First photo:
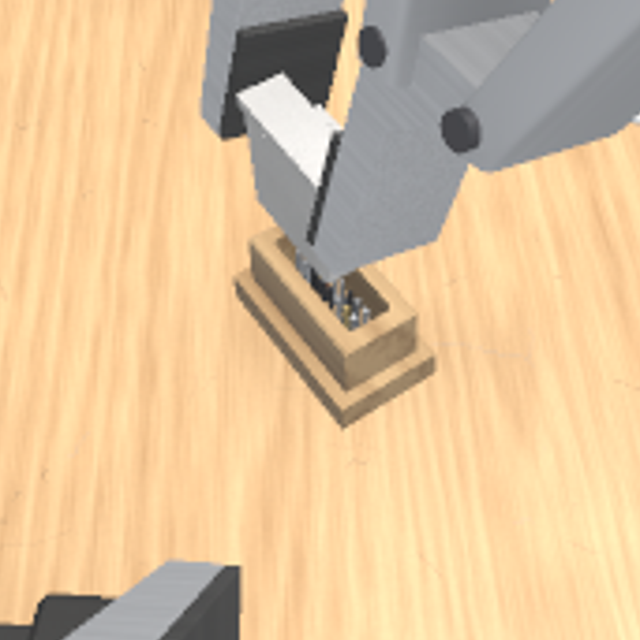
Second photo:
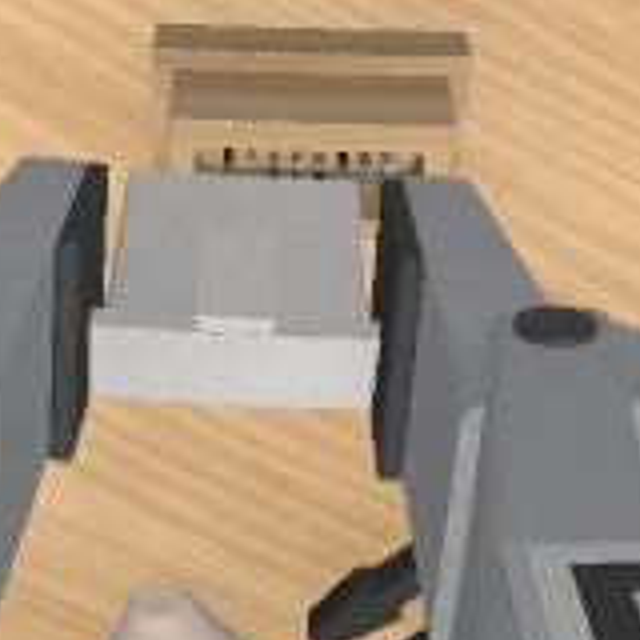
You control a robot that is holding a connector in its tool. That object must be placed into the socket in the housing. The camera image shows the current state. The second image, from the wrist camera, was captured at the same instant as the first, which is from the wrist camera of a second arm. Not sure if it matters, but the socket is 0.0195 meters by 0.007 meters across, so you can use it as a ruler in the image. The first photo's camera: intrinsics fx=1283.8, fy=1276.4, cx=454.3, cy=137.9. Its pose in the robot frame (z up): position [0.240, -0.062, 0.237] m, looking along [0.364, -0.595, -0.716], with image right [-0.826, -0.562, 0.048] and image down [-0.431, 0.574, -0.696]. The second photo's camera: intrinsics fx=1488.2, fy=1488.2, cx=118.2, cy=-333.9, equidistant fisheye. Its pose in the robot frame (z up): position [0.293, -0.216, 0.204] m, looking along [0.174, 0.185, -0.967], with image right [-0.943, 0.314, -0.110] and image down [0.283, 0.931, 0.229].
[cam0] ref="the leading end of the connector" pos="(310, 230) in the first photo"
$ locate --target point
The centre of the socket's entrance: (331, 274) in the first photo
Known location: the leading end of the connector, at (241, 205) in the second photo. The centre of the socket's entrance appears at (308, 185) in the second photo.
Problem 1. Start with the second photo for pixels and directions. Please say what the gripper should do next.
Tilt the connector's rear end 2 degrees toward the viewer, pivoting on its leading end. Shift the connector 6 mm to the right. Then push it straight in.
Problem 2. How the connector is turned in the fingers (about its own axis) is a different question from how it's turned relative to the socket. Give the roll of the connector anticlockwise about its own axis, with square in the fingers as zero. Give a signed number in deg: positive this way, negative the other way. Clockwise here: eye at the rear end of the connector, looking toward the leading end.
0
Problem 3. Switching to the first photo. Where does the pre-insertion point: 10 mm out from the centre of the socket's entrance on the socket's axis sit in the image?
(329, 228)
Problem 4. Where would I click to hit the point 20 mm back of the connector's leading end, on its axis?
(300, 133)
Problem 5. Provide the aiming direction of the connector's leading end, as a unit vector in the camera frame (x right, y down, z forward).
[-0.02, 0.68, 0.74]
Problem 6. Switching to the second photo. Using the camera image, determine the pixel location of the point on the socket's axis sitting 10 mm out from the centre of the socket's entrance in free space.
(308, 252)
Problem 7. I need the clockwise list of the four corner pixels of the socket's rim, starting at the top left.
(195, 146), (425, 153), (418, 220), (193, 214)
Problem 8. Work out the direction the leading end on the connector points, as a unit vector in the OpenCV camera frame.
[0.10, -0.26, 0.96]
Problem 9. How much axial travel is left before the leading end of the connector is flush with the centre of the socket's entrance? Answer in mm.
4 mm
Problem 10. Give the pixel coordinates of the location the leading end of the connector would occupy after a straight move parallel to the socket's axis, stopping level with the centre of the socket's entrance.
(243, 180)
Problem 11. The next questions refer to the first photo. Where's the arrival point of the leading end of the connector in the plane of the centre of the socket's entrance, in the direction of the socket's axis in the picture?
(310, 248)
